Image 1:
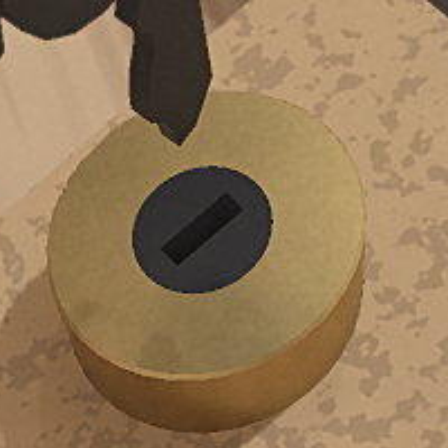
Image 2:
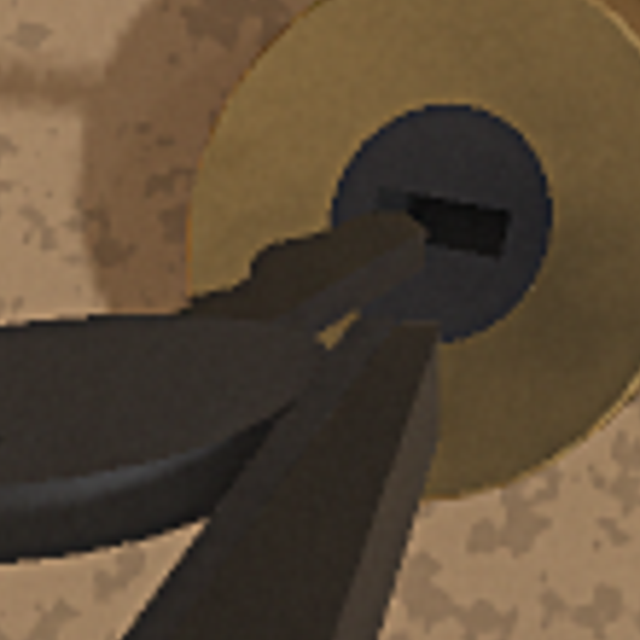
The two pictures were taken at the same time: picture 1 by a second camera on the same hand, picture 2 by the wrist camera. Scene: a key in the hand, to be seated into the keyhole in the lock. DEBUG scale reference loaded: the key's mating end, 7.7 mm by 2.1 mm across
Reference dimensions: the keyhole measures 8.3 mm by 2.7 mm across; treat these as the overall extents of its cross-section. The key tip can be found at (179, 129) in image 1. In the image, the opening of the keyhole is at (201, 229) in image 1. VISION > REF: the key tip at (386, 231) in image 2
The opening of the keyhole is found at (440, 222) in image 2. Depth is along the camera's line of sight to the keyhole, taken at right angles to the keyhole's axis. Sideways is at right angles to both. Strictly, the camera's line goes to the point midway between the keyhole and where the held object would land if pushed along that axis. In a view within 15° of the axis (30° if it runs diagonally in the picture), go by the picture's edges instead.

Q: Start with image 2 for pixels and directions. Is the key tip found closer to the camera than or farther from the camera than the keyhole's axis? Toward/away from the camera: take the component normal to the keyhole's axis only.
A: closer
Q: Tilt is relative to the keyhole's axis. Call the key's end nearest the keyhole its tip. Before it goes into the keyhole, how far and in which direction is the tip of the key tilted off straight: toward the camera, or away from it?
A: 10.6° toward the camera
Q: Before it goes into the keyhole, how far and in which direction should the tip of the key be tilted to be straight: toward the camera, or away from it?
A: 10.6° away from the camera
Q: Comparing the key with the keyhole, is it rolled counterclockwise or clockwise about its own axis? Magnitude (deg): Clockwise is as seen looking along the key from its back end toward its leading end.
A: 10.1° counterclockwise
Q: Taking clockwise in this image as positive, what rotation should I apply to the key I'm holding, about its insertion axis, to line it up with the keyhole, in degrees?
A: +10.1°
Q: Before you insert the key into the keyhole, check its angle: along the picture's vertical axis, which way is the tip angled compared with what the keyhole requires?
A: Up
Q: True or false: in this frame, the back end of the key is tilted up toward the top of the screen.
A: False
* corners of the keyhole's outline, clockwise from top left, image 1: (159, 249), (225, 192), (243, 209), (177, 266)
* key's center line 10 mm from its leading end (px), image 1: (161, 53)
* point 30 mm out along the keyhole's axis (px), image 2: (267, 311)
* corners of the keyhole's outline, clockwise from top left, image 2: (379, 186), (512, 211), (501, 259), (368, 233)
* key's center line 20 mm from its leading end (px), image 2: (200, 338)
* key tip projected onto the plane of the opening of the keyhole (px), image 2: (445, 202)
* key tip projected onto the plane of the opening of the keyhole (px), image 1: (194, 221)
